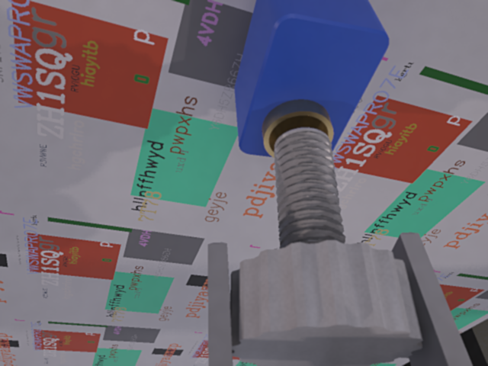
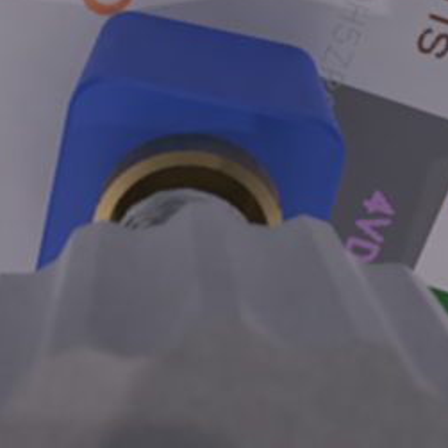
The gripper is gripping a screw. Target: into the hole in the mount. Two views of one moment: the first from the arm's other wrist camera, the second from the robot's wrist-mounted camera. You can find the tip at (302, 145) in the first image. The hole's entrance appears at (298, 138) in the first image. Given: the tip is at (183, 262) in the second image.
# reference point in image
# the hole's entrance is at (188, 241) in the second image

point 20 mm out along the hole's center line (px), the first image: (307, 180)
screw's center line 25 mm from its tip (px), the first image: (308, 206)
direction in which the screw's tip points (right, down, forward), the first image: [0.00, -0.82, 0.57]
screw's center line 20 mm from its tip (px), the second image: (189, 336)
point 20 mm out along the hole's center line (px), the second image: (183, 327)
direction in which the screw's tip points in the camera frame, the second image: [-0.06, -0.14, 0.99]
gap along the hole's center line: 4.2 mm
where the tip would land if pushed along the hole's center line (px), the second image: (183, 246)
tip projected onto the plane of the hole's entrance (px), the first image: (300, 137)

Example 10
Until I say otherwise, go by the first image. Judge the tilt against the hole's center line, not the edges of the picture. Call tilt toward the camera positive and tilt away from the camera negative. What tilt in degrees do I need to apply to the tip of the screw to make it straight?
-5°

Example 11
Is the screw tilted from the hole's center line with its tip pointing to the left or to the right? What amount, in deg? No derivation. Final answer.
5 deg right

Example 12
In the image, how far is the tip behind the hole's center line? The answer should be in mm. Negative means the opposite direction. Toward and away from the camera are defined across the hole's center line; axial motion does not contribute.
-0.6

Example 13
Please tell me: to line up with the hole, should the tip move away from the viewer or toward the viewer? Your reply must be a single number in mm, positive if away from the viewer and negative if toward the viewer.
0.6
